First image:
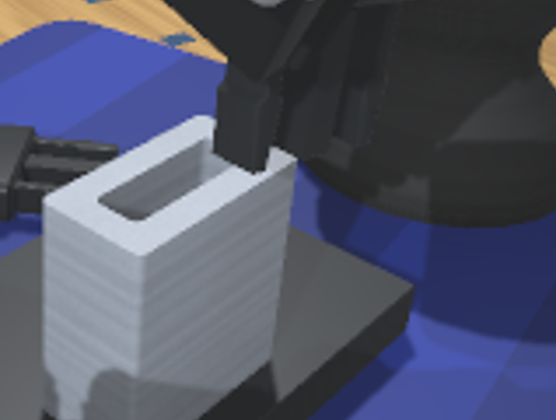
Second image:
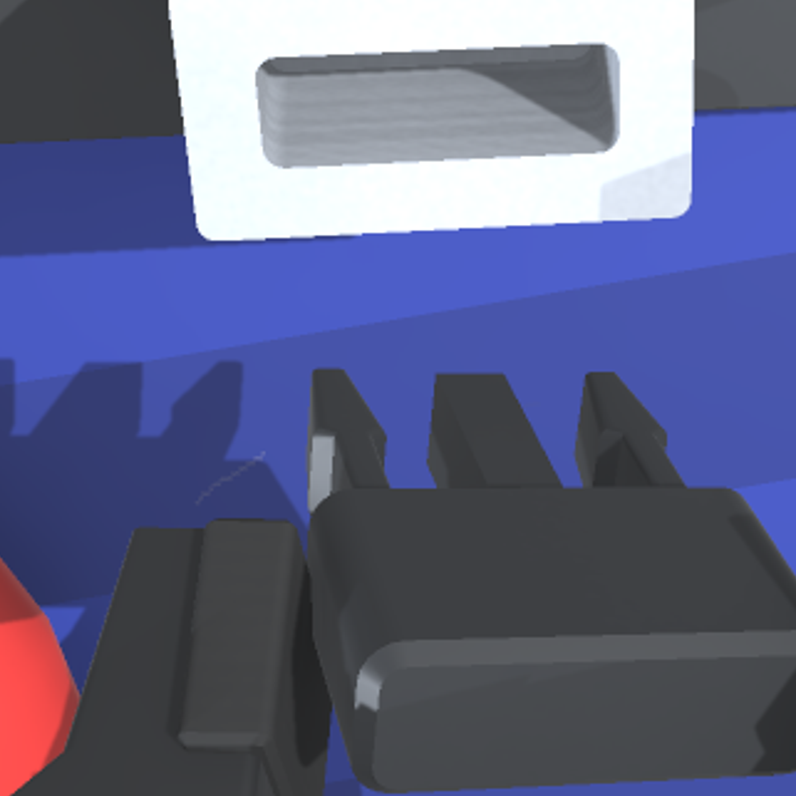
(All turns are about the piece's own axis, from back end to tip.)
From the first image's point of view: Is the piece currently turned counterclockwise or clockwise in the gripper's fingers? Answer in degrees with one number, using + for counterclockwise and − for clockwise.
-8
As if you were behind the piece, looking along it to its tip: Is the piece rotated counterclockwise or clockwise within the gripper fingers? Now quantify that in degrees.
8 deg clockwise
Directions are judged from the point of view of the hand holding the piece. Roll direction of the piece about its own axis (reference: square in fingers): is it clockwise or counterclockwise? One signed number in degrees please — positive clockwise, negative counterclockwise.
8
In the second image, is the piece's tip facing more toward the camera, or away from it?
Away
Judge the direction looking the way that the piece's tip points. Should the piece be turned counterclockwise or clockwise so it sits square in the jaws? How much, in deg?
8 deg counterclockwise
